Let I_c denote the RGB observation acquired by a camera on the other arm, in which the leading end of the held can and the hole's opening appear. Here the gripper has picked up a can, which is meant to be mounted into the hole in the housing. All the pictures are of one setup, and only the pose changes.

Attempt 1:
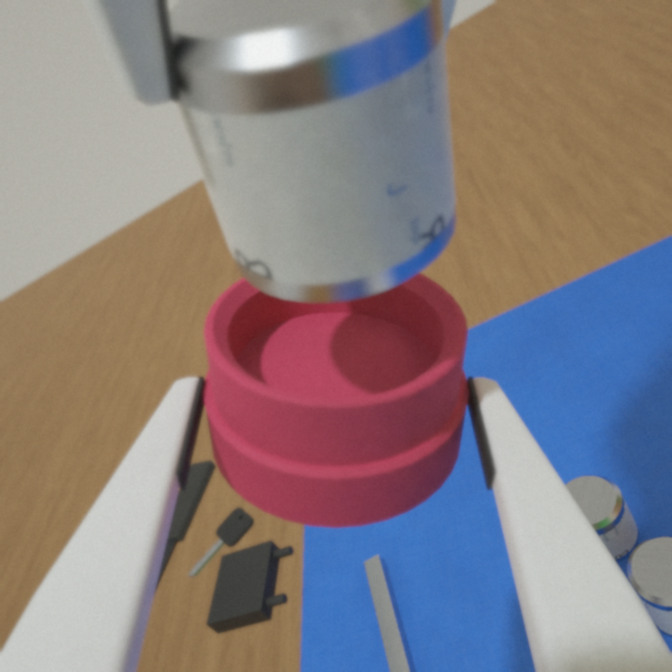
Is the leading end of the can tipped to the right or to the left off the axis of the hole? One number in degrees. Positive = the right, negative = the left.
10.6
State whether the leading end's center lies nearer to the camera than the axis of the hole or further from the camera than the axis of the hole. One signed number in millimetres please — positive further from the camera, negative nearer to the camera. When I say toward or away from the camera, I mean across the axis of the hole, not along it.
-2.6
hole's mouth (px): (335, 317)
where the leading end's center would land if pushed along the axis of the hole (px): (344, 326)

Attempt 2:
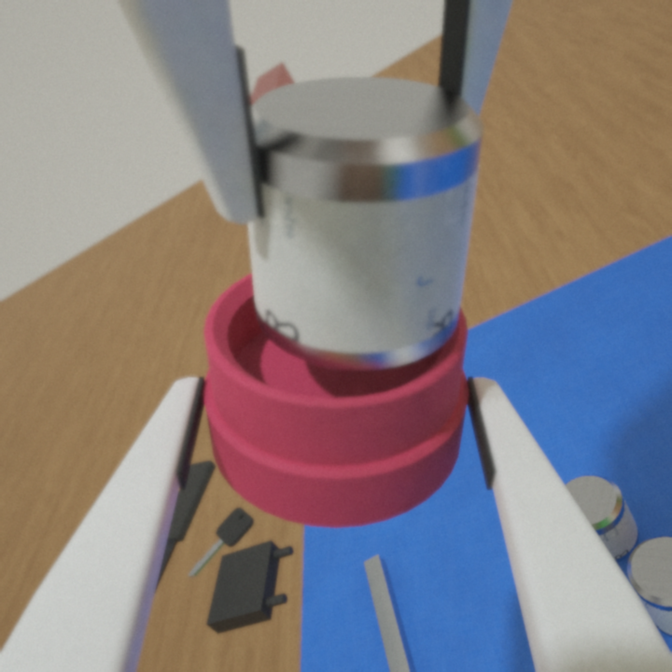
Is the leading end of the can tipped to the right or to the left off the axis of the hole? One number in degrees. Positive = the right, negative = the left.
0.0
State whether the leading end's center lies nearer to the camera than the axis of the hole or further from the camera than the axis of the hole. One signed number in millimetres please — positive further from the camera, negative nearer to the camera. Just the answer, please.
-0.3
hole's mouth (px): (335, 317)
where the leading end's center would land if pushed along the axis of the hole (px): (356, 318)
